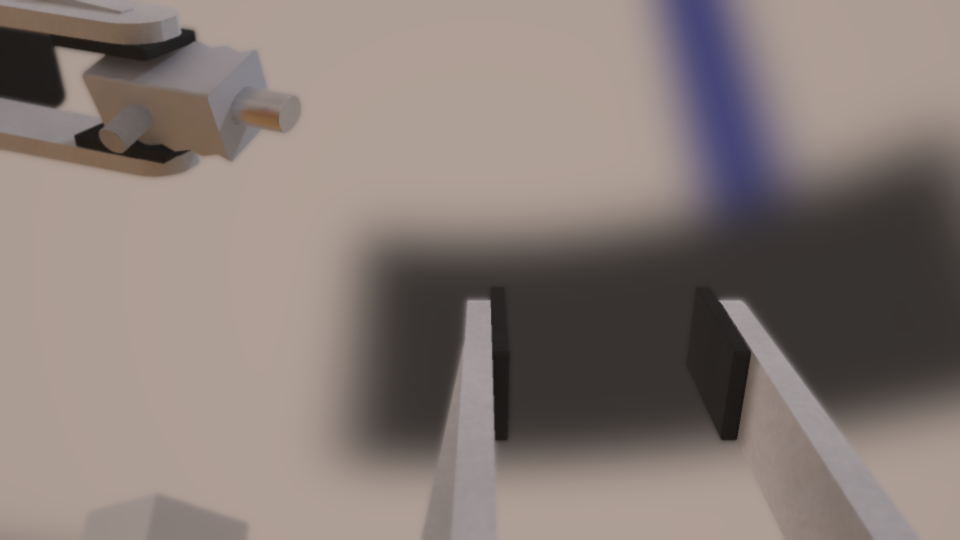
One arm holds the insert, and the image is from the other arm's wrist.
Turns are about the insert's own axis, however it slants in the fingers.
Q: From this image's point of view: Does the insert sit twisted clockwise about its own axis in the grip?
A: No
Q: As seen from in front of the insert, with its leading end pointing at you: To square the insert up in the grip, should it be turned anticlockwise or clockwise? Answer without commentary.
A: Clockwise
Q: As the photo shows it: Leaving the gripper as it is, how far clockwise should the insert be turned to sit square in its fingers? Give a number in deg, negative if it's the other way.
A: 16
